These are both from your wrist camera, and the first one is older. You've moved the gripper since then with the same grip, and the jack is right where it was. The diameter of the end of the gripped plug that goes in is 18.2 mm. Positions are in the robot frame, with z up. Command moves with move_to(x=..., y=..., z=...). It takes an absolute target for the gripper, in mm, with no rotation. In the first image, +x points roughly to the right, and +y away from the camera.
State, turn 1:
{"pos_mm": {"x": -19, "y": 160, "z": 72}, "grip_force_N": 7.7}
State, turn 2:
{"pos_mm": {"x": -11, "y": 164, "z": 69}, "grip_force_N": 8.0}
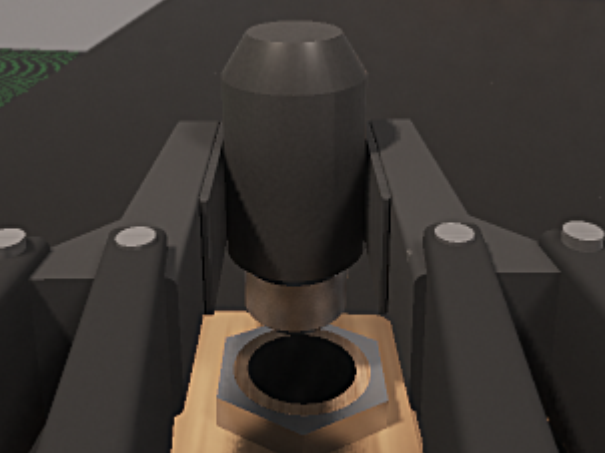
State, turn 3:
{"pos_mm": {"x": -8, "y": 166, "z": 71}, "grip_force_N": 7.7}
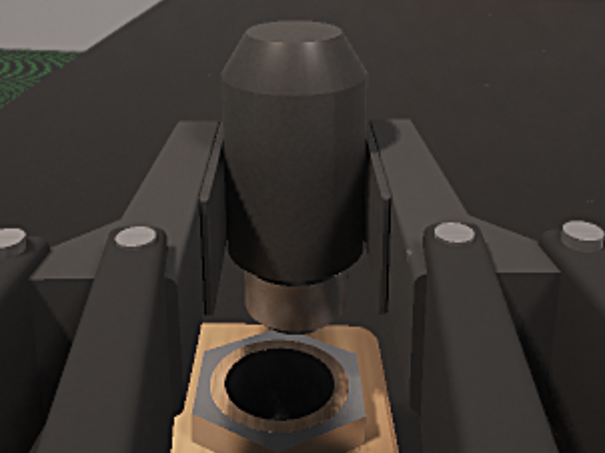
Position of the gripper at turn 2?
{"x": -11, "y": 164, "z": 69}
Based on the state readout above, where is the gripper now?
{"x": -8, "y": 166, "z": 71}
